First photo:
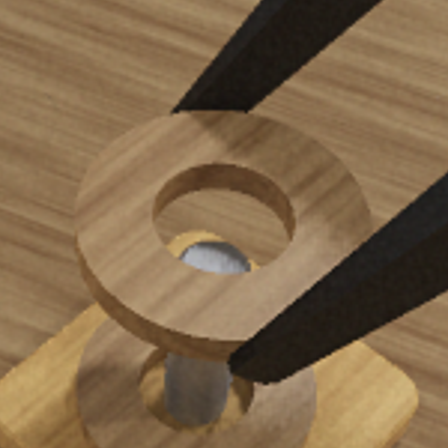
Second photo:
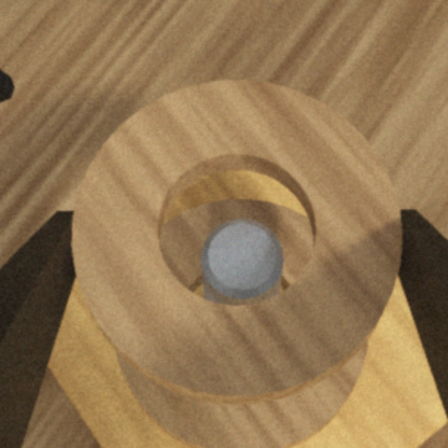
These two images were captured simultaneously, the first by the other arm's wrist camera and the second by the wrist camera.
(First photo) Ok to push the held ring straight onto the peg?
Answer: Yes. It's lined up and straight, so guide it straight on.
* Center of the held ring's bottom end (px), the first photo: (220, 241)
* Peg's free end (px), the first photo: (214, 264)
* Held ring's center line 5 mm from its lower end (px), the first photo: (222, 223)
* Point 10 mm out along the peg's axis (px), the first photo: (219, 229)
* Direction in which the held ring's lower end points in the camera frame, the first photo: [-0.05, 0.57, 0.82]
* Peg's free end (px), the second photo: (242, 255)
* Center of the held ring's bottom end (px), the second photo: (236, 241)
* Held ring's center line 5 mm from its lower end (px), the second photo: (236, 231)
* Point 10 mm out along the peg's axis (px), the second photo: (242, 236)
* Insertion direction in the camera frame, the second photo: [0.02, 0.46, 0.89]
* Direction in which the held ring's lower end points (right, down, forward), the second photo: [0.02, 0.46, 0.89]
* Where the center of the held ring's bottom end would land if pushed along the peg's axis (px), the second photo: (236, 256)
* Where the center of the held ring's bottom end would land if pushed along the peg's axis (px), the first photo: (216, 269)
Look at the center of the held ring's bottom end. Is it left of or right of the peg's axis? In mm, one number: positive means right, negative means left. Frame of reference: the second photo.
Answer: -1
